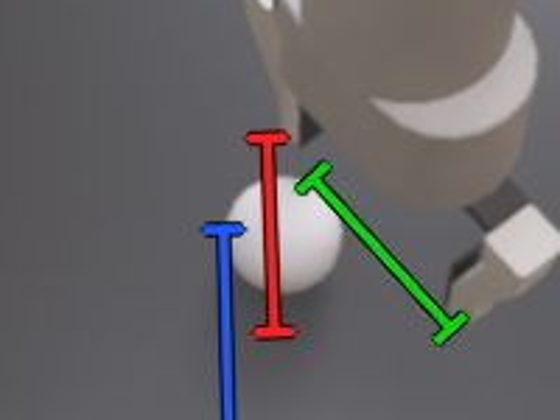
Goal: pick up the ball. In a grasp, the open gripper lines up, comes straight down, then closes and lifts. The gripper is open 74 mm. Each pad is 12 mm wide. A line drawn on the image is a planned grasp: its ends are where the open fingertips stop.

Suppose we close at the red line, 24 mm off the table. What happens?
It's held firmly, and lifts cleanly.
